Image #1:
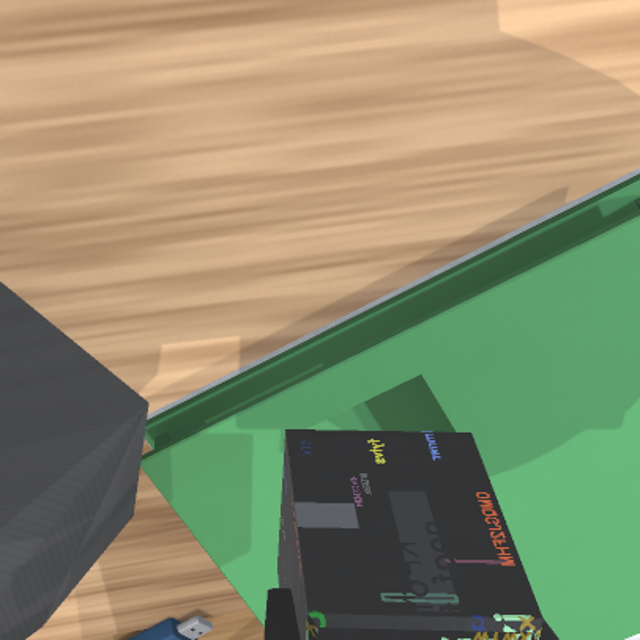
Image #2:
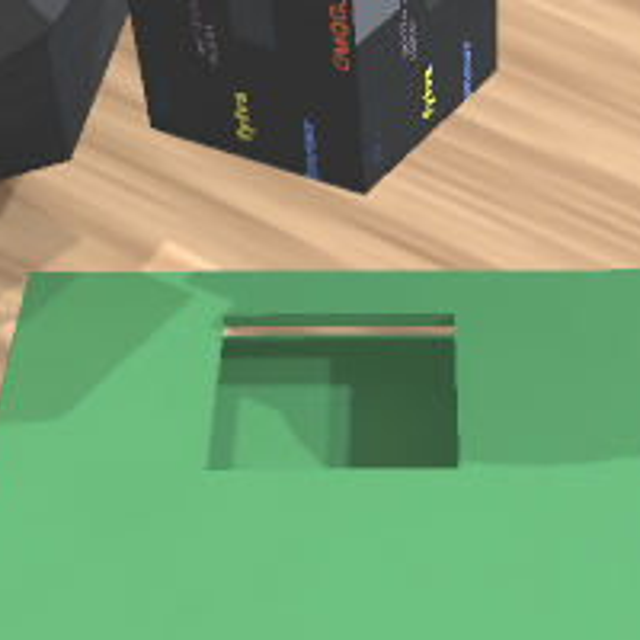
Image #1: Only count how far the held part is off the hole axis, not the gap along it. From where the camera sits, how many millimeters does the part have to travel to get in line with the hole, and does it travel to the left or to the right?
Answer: 5 mm, to the right
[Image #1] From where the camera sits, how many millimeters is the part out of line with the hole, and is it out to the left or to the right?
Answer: 5 mm, to the left
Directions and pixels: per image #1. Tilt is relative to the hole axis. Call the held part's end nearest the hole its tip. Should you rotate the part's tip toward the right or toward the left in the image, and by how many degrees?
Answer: Toward the left, 2°
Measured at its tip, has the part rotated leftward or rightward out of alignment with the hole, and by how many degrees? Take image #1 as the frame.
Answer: Rightward, 2°
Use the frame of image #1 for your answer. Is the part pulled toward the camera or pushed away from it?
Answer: pulled
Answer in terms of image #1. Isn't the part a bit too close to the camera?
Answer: Yes
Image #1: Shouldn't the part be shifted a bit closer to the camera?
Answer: No
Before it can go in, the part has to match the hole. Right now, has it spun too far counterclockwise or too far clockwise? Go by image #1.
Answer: clockwise
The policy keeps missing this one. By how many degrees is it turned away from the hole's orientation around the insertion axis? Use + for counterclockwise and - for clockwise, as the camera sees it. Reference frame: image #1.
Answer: -31°
